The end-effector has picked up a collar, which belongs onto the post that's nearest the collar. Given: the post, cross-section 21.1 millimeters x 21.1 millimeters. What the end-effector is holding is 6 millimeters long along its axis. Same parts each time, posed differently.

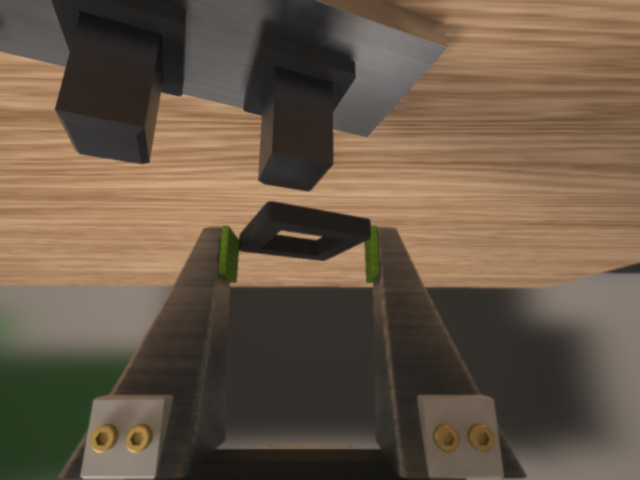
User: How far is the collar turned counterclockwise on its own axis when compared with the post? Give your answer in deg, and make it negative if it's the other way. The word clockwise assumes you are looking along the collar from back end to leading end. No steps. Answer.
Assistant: -5
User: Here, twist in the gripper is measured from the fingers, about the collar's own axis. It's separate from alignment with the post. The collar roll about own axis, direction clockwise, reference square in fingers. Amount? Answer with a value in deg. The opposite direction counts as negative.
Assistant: 26
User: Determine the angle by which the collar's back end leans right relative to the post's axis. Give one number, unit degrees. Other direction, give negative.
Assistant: 0
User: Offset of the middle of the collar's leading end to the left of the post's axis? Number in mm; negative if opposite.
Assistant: -2.9
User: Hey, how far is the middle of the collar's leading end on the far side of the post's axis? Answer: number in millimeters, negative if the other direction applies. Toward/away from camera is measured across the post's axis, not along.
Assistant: 1.2
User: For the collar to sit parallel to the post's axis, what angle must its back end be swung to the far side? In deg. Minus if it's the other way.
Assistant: 0
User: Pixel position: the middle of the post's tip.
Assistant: (293, 178)

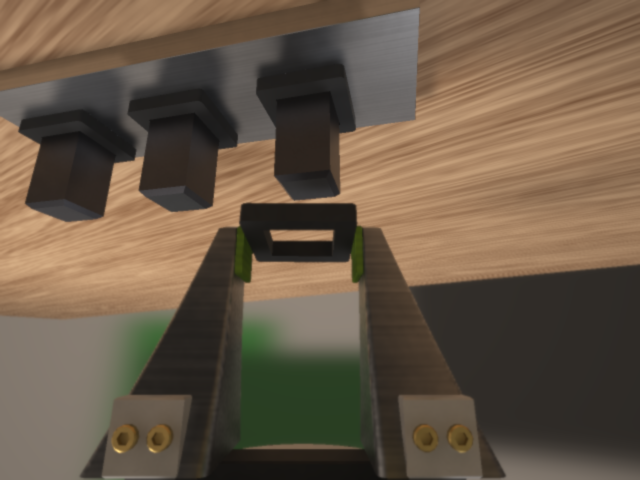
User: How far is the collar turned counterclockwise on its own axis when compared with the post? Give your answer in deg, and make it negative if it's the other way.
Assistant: -13
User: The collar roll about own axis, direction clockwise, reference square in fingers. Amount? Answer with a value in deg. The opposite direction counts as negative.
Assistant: 0
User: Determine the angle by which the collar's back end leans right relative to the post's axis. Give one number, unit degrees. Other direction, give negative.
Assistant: 0
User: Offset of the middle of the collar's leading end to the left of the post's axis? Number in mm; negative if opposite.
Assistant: 2.6
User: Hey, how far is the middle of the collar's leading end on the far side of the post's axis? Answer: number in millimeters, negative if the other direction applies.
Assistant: -11.4
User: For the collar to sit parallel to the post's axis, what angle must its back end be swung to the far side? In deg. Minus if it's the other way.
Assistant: 6
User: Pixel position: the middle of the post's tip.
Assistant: (308, 190)

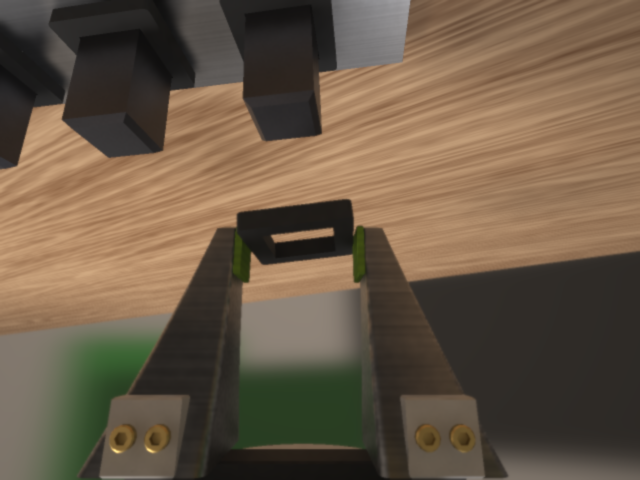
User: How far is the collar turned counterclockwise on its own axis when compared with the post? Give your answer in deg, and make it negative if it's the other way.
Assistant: -2
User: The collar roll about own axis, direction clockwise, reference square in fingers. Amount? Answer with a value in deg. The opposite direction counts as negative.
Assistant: -4
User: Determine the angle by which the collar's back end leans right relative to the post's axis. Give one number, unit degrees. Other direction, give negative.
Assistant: 3
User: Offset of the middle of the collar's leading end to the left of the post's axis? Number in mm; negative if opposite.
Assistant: -4.2
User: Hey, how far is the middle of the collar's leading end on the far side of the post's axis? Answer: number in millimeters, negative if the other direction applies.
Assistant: 18.2
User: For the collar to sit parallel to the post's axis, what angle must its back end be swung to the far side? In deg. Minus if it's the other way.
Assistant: 2
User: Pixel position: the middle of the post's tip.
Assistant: (285, 122)

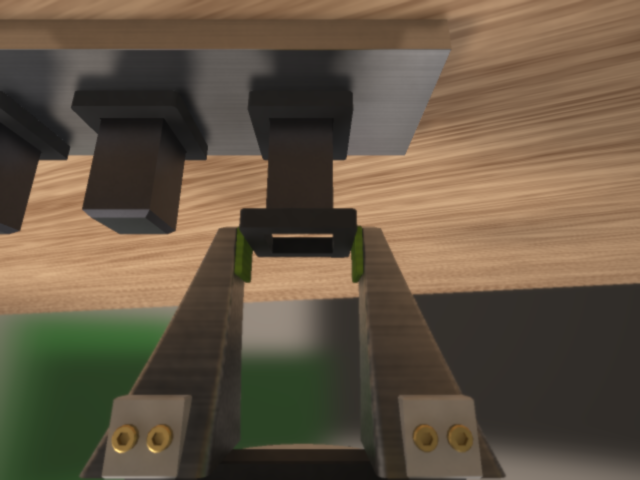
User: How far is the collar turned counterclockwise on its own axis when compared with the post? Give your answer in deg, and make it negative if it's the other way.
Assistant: 0
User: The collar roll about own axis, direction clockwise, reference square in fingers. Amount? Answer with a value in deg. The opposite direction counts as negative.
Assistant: 0
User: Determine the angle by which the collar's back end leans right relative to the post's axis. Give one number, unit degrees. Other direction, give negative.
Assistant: 0
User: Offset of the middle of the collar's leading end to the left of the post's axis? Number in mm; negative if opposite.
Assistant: 0.0
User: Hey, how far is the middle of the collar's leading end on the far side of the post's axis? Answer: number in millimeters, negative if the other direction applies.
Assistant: 0.0
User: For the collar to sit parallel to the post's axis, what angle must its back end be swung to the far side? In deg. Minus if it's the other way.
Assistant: 0
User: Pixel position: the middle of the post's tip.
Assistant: (301, 226)

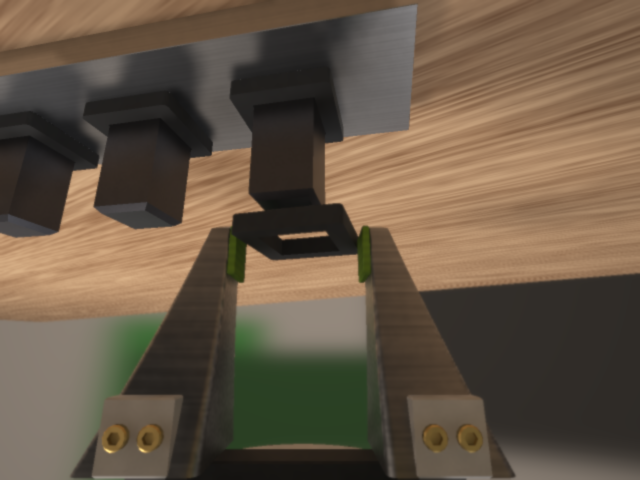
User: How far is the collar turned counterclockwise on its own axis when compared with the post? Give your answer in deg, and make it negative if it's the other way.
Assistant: 3
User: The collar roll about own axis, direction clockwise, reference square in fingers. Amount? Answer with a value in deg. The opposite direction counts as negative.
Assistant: -14
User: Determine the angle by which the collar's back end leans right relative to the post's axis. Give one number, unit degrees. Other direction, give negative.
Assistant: 0
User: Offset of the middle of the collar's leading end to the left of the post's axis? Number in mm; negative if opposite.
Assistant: -4.3
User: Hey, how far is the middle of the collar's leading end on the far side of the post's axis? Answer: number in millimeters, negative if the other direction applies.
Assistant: 1.1
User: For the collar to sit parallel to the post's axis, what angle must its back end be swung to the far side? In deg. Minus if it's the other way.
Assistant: 1
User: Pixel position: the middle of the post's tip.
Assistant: (289, 209)

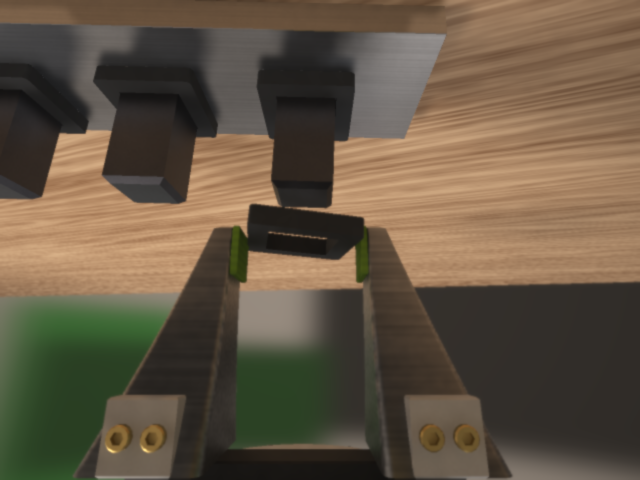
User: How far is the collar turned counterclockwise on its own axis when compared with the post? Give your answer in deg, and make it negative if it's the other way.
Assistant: -11
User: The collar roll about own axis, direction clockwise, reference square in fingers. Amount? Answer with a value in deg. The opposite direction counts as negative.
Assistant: 10
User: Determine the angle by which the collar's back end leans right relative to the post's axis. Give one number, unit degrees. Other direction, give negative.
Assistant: -2
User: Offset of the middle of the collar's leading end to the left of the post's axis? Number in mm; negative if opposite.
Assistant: 0.2
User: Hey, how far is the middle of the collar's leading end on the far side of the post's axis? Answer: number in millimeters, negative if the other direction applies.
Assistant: -5.5
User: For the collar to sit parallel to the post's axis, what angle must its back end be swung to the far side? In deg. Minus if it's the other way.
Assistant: -1
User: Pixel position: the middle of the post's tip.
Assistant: (303, 198)

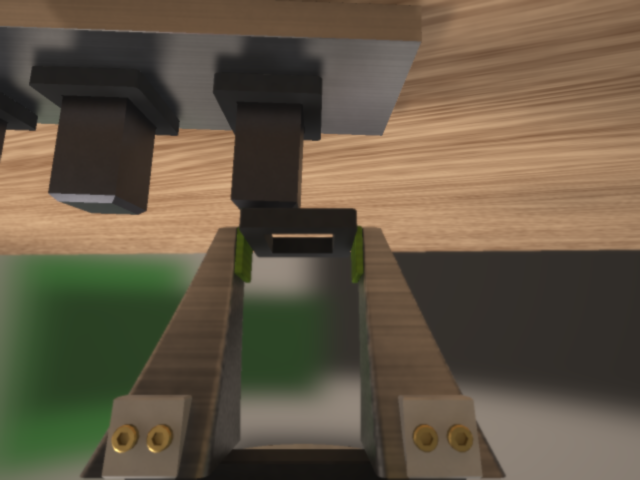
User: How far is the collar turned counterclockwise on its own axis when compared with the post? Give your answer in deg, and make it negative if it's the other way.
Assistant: 1
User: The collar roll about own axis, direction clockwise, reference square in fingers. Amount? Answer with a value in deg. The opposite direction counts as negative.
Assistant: 0
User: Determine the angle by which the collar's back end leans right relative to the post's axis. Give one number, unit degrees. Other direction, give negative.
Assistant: 1
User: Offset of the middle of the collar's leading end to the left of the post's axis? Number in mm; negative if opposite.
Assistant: -11.4
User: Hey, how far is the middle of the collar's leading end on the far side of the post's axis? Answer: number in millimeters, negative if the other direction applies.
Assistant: -2.6
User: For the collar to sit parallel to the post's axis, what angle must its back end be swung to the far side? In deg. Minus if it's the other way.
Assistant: 9
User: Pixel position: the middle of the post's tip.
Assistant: (268, 214)

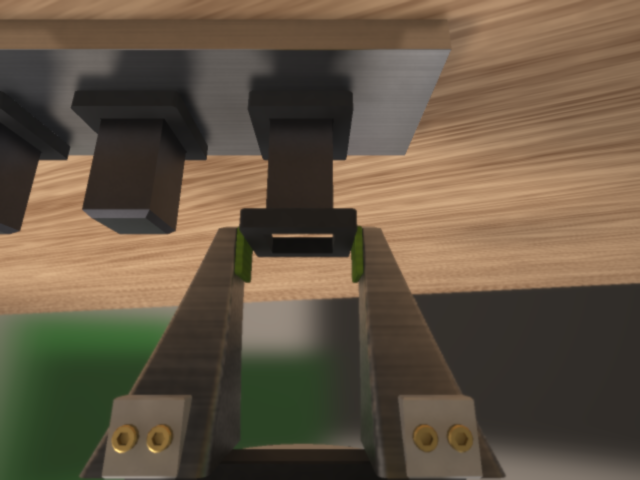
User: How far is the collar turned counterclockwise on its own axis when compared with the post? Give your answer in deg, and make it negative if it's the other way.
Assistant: 0
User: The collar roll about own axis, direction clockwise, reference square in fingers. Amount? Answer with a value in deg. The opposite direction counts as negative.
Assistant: 0
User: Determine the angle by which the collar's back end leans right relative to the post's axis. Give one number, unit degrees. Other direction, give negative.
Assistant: 0
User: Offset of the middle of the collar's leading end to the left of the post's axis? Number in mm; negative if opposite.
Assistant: 0.0
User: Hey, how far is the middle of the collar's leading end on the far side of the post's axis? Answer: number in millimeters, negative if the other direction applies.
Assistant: 0.0
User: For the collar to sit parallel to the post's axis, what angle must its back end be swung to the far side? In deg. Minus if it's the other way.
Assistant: 0
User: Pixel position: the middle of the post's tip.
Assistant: (301, 226)
